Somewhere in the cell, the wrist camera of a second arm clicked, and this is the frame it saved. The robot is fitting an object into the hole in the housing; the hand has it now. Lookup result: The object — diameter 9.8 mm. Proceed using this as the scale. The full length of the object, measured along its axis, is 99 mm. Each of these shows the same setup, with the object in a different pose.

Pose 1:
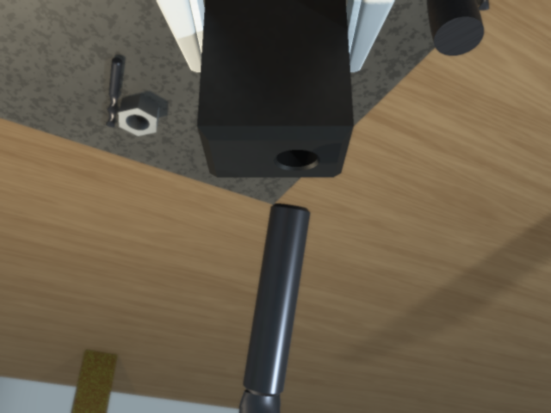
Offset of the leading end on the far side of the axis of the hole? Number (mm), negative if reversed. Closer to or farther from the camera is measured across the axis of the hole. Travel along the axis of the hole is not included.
1
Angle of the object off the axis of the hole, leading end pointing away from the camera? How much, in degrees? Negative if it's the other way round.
-18
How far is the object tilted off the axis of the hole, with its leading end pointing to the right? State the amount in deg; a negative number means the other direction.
10
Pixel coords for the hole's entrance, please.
(296, 160)
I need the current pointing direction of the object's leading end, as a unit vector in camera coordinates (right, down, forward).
[0.15, -0.99, 0.06]

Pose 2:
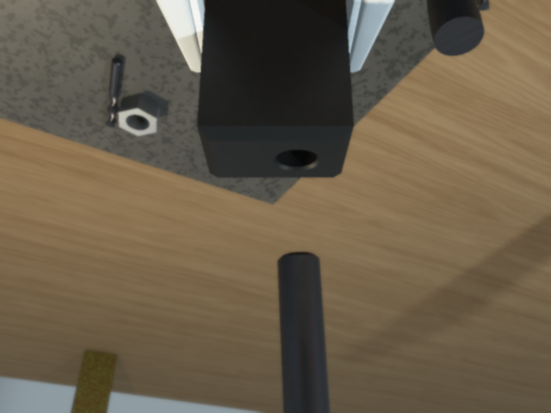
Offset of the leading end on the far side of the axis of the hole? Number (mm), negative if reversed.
0
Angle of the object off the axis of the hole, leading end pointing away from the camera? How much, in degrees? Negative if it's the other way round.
-1
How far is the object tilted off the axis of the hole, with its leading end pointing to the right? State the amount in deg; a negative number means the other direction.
-2
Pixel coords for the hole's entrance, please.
(296, 160)
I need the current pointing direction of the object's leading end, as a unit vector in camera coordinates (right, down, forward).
[-0.04, -0.93, 0.36]

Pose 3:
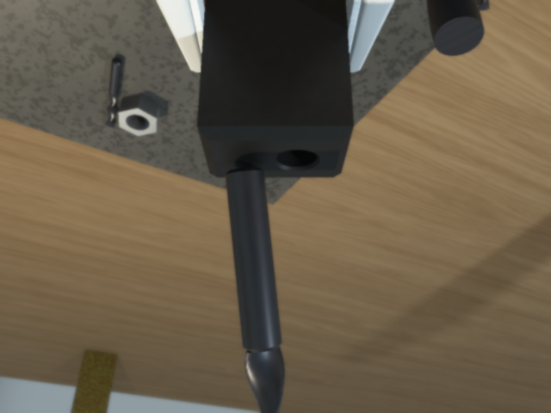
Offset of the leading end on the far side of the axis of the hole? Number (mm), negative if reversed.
2
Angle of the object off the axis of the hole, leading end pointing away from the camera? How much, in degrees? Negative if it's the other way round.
-19
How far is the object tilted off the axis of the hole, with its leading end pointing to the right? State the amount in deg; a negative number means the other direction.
-6
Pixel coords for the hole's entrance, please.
(296, 160)
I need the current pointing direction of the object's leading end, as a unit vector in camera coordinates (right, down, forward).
[-0.11, -0.99, 0.04]

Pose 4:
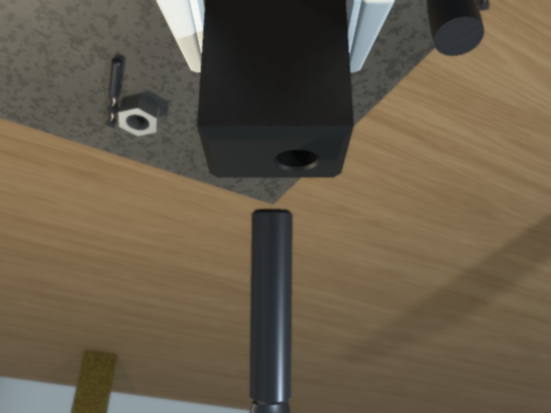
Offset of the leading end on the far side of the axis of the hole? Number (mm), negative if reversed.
0
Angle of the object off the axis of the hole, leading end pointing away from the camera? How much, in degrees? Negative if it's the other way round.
-18
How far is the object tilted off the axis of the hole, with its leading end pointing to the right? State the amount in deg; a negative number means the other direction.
1
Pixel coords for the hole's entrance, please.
(296, 160)
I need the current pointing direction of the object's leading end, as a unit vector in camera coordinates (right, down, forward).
[0.01, -1.00, 0.06]

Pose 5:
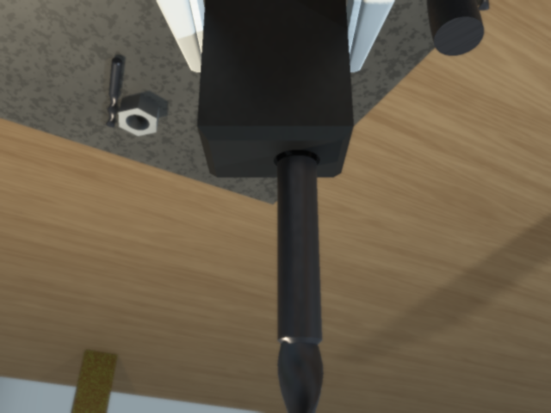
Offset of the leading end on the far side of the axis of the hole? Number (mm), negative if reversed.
0
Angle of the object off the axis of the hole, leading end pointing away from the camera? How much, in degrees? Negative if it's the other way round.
0
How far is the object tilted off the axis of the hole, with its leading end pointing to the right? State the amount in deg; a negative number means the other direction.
0
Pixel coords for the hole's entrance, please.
(296, 160)
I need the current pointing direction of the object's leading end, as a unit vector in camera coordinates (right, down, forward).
[0.00, -0.93, 0.38]

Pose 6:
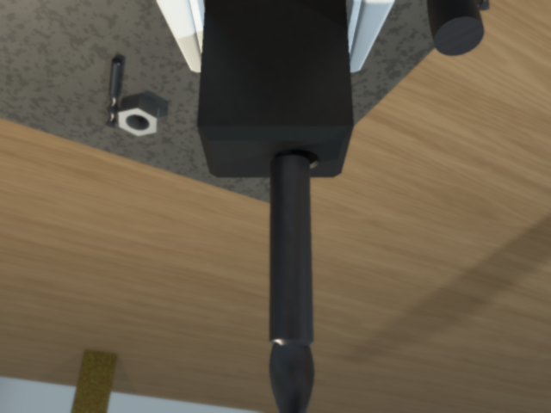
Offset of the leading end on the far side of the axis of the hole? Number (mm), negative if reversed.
-1
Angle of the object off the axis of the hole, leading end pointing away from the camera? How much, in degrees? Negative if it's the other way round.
-2
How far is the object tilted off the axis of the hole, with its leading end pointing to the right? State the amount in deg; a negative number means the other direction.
0
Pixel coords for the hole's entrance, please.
(296, 160)
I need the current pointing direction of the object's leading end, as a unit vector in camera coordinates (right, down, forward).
[0.00, -0.94, 0.34]

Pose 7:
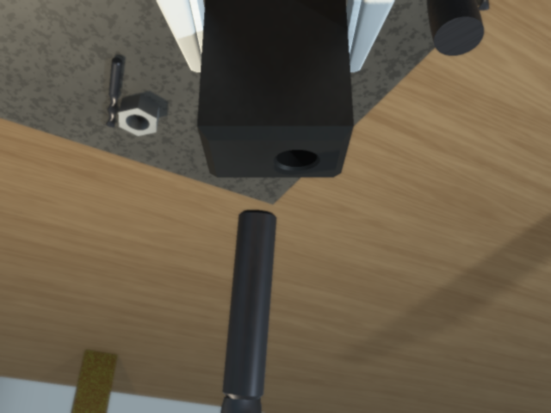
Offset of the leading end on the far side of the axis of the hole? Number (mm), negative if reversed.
7
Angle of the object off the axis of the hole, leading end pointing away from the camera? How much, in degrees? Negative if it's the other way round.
-9
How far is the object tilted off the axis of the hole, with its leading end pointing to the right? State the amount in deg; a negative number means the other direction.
4
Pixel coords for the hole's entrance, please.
(296, 160)
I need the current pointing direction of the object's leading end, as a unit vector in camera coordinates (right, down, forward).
[0.07, -0.97, 0.22]

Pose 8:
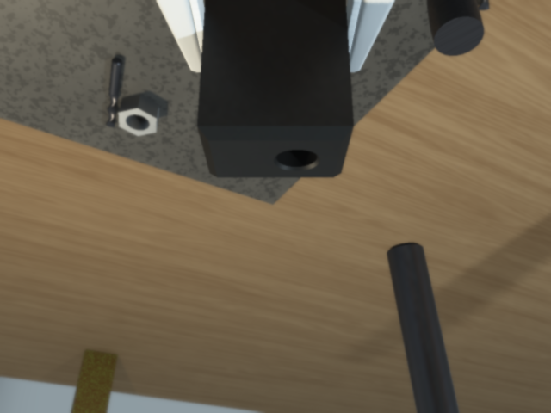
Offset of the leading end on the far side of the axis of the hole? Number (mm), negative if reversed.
23
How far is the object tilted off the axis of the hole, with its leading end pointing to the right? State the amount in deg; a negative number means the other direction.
-6
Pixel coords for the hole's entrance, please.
(296, 160)
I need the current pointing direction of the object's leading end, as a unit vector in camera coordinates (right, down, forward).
[-0.10, -0.92, 0.38]
